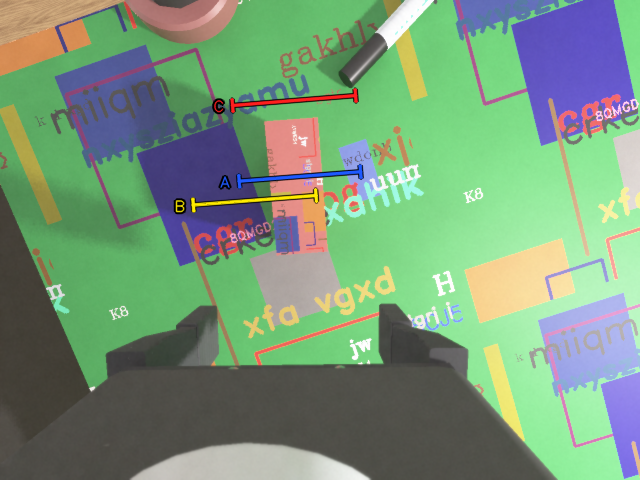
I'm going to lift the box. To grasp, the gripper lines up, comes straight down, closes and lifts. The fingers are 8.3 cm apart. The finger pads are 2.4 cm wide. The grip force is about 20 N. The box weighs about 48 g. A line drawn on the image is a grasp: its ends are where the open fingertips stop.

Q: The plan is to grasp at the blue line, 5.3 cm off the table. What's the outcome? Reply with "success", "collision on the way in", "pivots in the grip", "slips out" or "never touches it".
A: success
